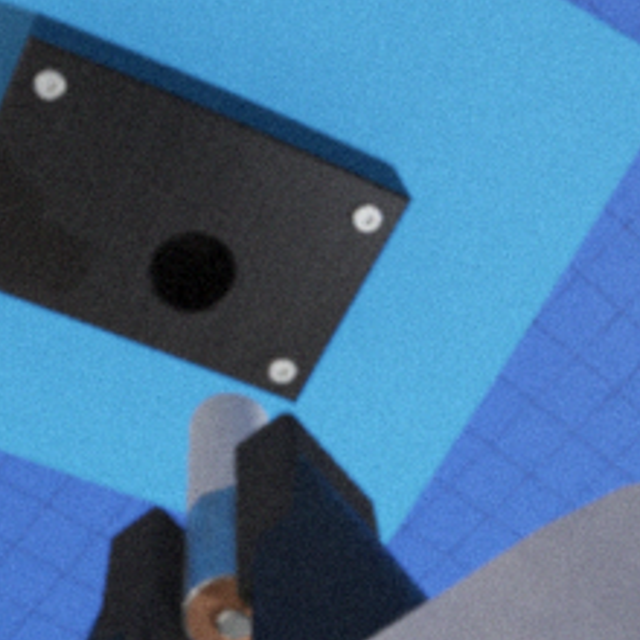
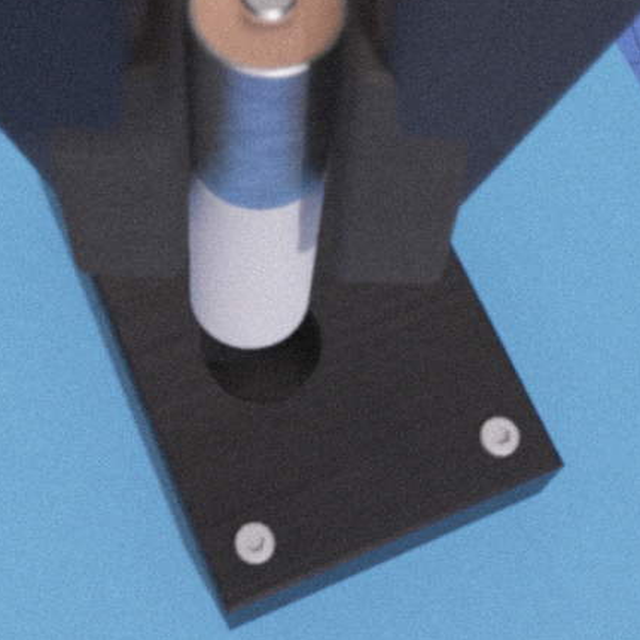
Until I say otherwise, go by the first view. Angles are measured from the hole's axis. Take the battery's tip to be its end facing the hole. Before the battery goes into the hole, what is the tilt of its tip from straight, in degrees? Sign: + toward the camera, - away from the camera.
-6°

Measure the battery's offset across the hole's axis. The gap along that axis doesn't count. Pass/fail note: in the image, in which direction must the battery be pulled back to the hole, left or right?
Left

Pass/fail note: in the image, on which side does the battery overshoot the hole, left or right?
Right

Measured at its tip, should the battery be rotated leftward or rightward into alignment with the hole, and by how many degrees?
Leftward, 3°

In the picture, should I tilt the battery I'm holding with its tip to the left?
Yes

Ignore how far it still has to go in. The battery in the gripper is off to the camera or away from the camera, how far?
Away from the camera, 6 mm.
